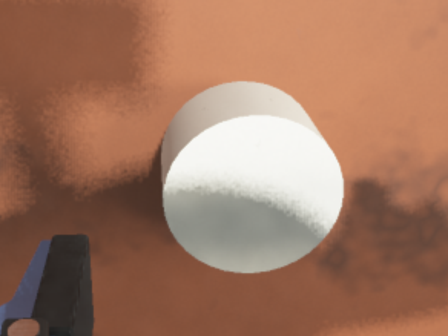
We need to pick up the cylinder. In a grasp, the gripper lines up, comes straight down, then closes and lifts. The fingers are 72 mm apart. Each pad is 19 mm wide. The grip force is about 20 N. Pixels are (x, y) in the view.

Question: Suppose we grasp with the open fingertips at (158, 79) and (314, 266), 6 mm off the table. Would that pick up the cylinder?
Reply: Yes.
